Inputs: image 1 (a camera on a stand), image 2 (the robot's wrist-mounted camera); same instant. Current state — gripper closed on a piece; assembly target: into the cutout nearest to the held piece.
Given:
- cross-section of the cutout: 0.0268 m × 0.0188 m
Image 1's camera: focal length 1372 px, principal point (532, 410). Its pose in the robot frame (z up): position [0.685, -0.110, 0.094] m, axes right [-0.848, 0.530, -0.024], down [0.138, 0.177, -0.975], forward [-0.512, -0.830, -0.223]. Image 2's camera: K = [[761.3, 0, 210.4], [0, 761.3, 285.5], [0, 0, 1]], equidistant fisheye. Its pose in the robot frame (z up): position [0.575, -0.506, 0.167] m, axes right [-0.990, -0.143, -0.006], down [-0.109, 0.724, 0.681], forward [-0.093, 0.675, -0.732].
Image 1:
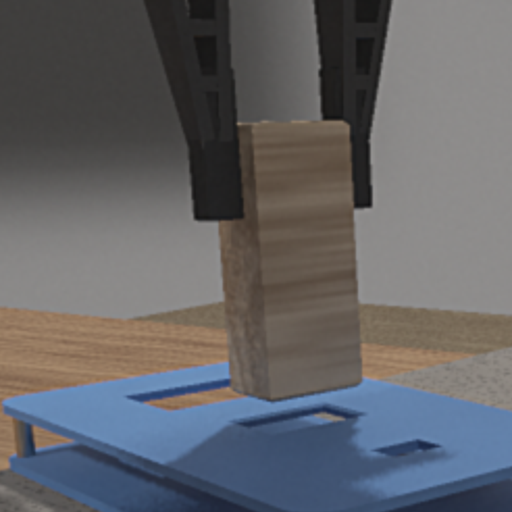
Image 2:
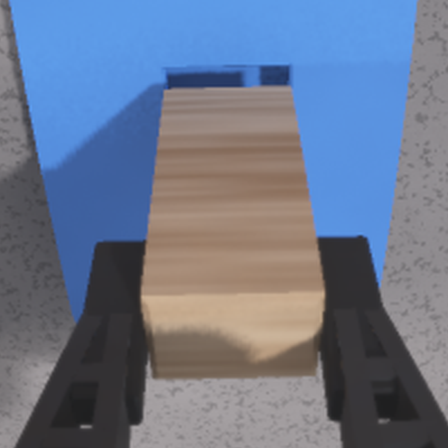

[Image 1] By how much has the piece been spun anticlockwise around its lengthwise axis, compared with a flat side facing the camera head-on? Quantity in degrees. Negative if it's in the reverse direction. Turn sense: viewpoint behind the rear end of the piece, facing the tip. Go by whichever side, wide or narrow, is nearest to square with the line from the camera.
32
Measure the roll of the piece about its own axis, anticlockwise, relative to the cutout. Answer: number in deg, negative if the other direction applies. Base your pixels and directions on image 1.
0
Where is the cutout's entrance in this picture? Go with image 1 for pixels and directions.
(298, 417)
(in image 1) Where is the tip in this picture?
(297, 390)
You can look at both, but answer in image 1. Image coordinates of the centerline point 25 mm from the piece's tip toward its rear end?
(290, 289)
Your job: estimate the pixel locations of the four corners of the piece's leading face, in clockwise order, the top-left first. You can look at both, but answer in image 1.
(237, 393), (320, 378), (356, 387), (272, 402)
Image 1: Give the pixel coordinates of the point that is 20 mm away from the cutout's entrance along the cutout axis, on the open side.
(293, 338)
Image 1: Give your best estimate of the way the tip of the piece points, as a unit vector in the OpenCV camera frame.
[0.02, 0.97, 0.22]
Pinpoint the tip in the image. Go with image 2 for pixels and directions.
(228, 122)
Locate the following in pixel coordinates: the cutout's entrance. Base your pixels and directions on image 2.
(228, 106)
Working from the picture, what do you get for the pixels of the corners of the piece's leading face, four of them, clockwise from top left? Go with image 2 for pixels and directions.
(170, 91), (284, 88), (283, 152), (175, 154)
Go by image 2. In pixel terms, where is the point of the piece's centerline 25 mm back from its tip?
(230, 189)
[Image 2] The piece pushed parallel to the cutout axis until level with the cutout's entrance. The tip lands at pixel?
(228, 106)
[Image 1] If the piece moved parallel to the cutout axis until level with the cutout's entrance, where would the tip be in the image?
(299, 417)
